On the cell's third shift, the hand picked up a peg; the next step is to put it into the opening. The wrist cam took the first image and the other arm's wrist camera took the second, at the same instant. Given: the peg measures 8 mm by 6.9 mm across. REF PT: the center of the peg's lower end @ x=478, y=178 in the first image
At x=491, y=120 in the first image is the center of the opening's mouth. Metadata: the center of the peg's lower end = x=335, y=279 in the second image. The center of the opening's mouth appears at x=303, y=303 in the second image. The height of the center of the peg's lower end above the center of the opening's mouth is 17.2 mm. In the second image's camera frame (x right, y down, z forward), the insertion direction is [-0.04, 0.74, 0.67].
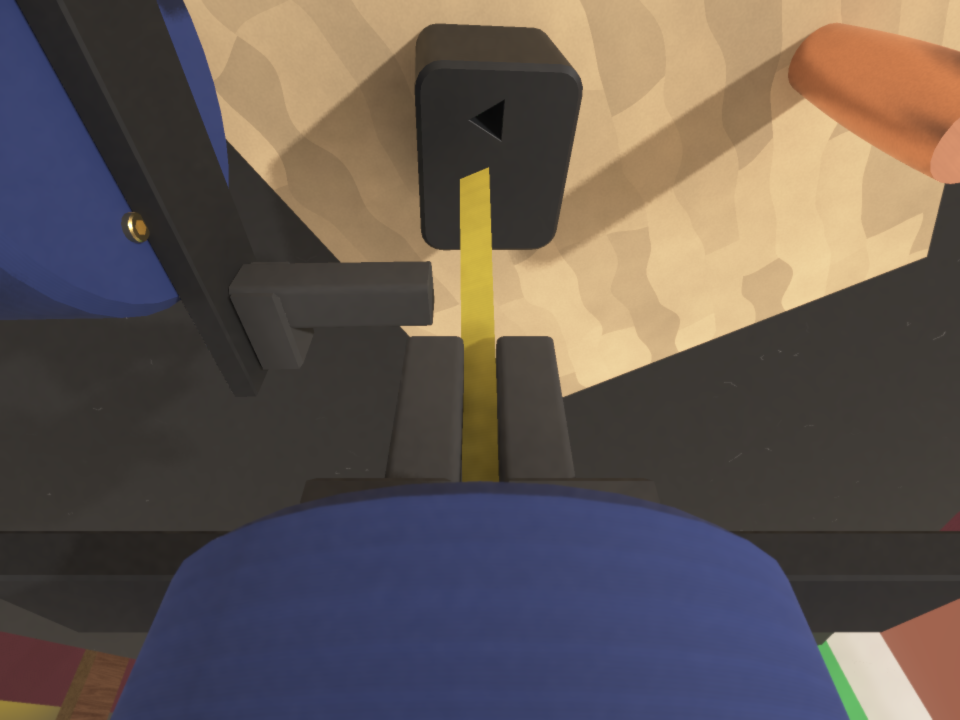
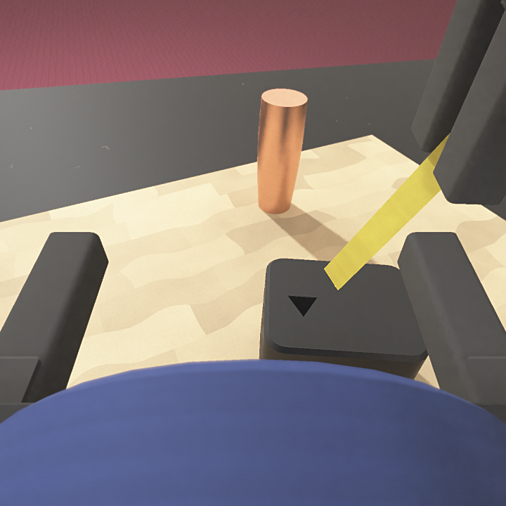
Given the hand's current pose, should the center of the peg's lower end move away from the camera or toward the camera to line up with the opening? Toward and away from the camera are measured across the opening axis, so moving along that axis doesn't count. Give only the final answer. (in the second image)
Away

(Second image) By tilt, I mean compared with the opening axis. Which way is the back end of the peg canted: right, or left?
It's canted right.

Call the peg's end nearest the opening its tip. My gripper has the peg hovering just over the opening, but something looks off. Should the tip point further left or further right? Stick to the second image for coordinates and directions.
Further right.

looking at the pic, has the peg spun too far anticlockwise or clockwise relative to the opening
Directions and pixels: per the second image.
anticlockwise

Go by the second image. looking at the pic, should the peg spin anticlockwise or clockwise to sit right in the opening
clockwise

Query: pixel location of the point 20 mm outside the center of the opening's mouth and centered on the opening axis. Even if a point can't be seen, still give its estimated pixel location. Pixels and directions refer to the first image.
x=501, y=152

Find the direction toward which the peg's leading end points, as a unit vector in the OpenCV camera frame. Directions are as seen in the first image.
[-0.02, -0.94, 0.35]

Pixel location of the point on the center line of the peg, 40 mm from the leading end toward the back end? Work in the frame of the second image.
x=430, y=182

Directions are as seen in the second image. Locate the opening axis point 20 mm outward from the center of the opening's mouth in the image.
x=311, y=260

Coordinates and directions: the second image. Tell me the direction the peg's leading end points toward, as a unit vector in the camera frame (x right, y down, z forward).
[-0.44, 0.62, 0.65]

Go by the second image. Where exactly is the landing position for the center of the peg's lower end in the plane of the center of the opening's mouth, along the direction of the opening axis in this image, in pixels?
x=325, y=315

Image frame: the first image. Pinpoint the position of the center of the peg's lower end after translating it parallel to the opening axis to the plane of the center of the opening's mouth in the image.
x=473, y=149
